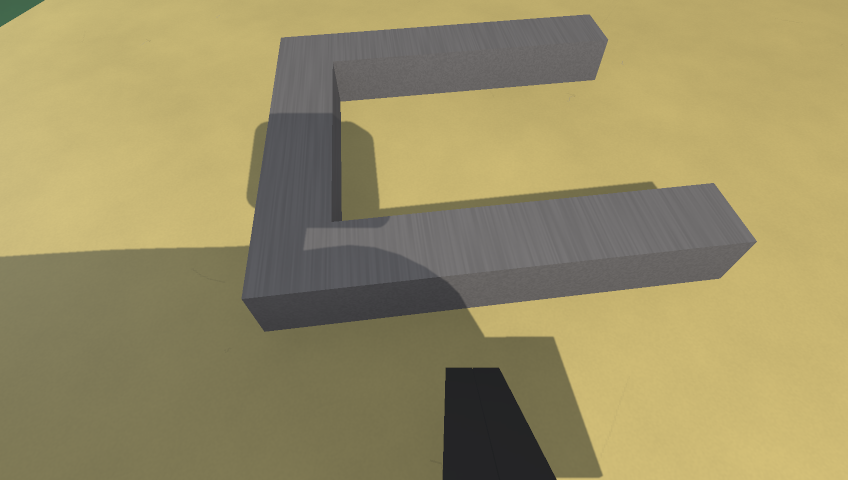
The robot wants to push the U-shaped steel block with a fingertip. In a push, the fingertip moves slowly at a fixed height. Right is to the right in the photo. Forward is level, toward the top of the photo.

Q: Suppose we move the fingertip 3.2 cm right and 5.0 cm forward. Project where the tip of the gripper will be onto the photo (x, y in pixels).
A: [562, 227]

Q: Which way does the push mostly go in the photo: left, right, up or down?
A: up

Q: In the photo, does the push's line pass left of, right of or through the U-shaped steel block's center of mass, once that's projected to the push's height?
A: Right of it

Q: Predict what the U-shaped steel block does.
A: It slides, and turns counterclockwise by about 15° (seen from above).
